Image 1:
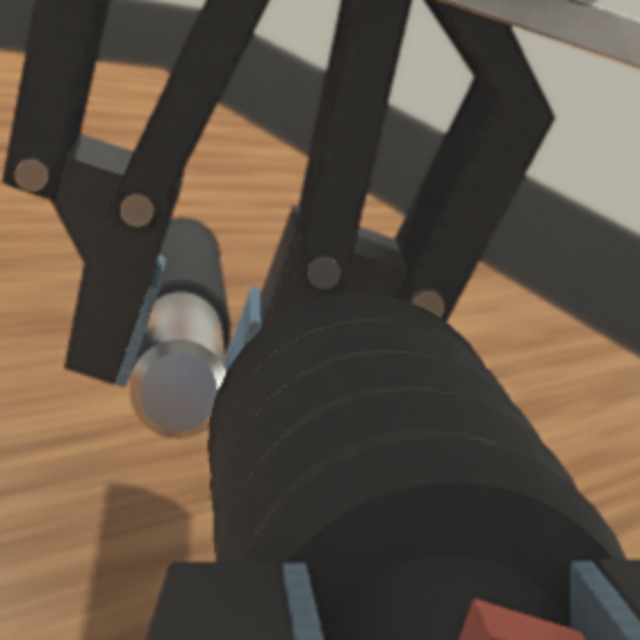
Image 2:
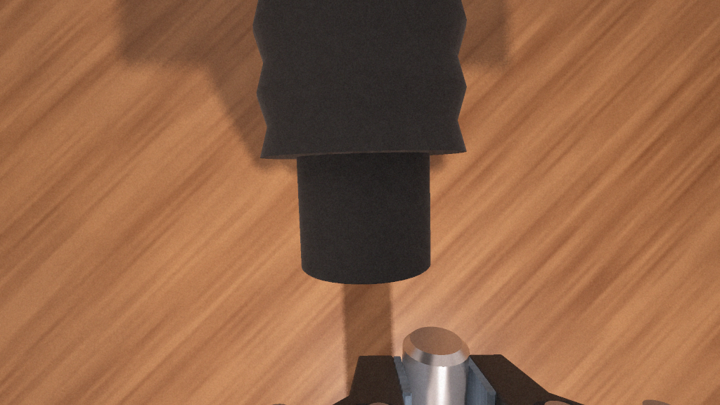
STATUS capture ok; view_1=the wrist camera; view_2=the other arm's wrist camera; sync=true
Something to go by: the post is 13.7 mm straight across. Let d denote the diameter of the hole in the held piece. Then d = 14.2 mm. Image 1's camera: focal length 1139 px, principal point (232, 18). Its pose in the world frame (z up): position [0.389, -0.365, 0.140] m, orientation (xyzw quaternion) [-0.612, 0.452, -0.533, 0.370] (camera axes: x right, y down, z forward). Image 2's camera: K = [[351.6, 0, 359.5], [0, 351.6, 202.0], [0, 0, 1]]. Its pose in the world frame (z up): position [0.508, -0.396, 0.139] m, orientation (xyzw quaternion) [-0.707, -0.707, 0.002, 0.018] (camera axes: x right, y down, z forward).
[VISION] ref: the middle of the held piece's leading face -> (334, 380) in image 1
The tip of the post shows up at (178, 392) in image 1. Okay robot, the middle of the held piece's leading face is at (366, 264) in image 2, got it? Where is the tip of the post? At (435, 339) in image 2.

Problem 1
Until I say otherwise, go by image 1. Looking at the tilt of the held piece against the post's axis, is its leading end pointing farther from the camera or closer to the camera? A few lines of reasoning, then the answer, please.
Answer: Leading end at (334, 380)
30 mm back along its center line: (378, 498)
If it were straight, that would be at (375, 473)
The difference has a component of 25.1 px farther from the camera
At about 10.89 px/mm, that's 25.1 / 10.89 = 2.3 mm
Its tail end leans asin(2.3 / 30) = 4° that way, so its leading end points closer to the camera
Answer: Closer
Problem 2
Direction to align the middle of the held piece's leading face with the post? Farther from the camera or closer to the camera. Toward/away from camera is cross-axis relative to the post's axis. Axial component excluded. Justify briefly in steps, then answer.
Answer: Image 1: leading end at (334, 380), post at (178, 392)
Image 2: leading end at (366, 264), post at (435, 339)
Let g be the gap along the axis, d the offset away from image 1's camera, and s the offset to the right in image 1
s ≈ 19.7 mm
In image 1 it looks -1.6 mm out along the axis: 0.28 g + 0.94 d - 0.2 s = -1.6
In image 2 it looks 10.0 mm out along the axis: 0.86 g + 0.36 d - 0.35 s = 10.0
Solving: g = 21.3 mm, d = -3.8 mm
Answer: Farther
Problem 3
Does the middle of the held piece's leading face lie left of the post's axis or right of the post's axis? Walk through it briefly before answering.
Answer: Leading end at (334, 380), post at (178, 392)
Gap along the axis ≈ 21.3 mm
Pushed straight on, it lands at (314, 335)
Its miss has a component of 143.6 px right
Scale that way ≈ 7.3 px/mm
Offset = 143.6 / 7.3 = 19.7 mm
Answer: Right
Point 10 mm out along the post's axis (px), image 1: (178, 415)
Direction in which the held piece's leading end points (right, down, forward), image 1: [-0.05, -0.05, 1.00]
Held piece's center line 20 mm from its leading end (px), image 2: (362, 138)
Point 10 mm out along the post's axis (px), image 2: (437, 294)
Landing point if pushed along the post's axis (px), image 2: (365, 382)
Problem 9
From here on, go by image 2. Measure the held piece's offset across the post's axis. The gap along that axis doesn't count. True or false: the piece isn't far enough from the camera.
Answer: True
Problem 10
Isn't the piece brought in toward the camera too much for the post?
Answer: Yes
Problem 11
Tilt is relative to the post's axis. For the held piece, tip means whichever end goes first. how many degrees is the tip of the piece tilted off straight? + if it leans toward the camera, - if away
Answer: +4°
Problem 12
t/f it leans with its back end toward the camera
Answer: false
